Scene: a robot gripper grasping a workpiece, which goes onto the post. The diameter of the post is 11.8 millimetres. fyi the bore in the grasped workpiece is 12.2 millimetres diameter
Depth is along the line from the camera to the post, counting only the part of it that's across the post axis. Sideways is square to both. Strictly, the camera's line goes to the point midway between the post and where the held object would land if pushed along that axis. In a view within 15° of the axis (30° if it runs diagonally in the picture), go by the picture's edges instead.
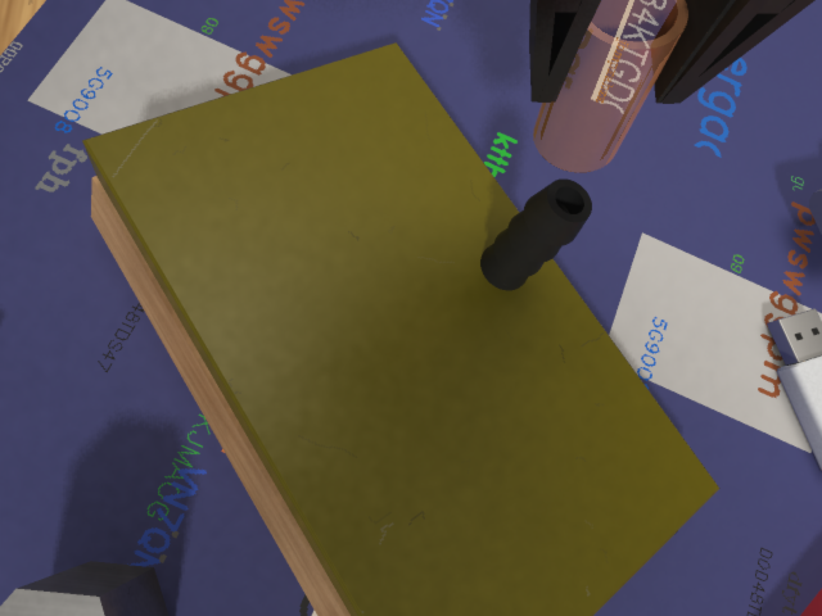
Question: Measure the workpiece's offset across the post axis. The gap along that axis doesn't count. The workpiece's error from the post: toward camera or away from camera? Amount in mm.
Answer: Away from camera, 4.8 mm.
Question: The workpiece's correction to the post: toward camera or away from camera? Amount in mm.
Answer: Toward camera, 4.8 mm.
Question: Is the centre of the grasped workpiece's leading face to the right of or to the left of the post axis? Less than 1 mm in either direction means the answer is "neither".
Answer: Left
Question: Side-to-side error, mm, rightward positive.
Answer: -6.7 mm
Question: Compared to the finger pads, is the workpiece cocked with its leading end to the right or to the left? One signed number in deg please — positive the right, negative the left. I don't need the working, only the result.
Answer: 0
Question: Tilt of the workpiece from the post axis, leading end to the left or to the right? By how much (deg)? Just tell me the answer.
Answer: Right, 12°
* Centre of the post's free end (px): (569, 200)
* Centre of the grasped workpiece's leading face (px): (575, 138)
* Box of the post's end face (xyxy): [547, 178, 592, 222]
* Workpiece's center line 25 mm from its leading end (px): (626, 17)
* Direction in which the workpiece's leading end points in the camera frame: [0.00, 0.36, 0.93]
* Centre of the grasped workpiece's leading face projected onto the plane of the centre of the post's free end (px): (555, 161)
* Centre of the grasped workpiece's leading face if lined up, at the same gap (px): (591, 178)
